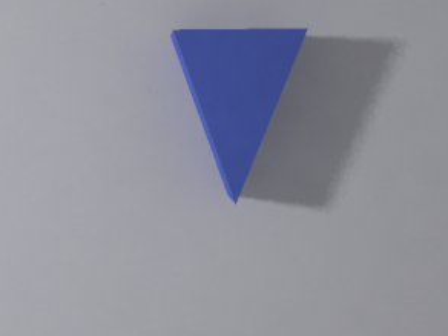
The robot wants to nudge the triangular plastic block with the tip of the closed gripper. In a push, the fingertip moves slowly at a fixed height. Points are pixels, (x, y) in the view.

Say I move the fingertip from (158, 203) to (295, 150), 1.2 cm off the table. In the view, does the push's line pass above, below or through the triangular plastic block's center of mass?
Below it

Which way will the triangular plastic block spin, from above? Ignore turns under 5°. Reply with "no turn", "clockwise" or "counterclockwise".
counterclockwise
